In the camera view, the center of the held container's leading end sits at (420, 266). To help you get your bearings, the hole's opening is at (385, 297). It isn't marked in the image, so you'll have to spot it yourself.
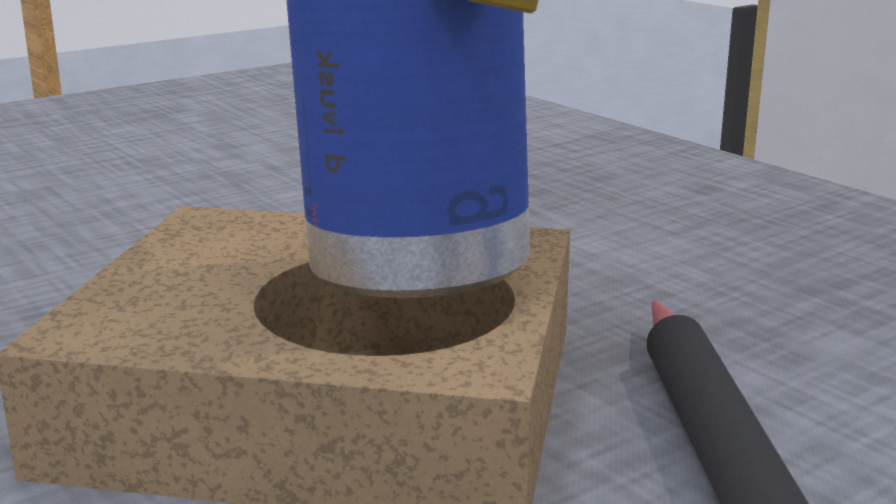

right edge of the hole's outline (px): (514, 295)
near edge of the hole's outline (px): (383, 355)
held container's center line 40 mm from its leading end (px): (407, 47)
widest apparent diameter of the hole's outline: 261 px
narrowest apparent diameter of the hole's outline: 105 px
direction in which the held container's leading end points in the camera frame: [0.05, 0.96, 0.28]
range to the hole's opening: 20.6 cm
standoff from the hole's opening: 4.9 mm
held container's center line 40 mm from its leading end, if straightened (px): (418, 50)
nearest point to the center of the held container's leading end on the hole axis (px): (384, 273)
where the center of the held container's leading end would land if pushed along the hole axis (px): (420, 290)
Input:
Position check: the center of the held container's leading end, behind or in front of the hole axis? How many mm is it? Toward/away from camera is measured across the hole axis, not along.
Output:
behind, 3.0 mm
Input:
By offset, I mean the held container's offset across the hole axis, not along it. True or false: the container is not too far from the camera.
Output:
False
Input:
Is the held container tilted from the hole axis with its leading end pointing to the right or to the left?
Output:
right
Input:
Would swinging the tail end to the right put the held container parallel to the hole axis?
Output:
yes
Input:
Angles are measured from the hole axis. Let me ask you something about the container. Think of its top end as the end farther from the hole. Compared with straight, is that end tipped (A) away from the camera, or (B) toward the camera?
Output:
A
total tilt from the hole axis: 6°
